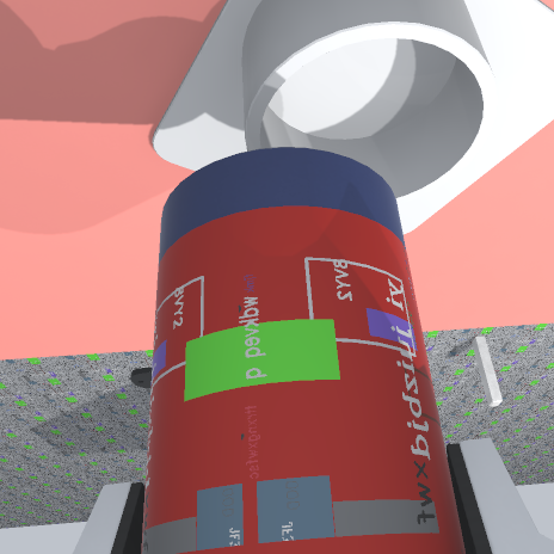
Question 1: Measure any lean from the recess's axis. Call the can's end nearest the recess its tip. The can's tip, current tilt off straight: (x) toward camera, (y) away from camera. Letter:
x
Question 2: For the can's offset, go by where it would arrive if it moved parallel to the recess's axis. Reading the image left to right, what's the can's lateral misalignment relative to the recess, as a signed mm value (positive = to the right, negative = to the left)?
-26 mm
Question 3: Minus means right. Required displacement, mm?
-26 mm
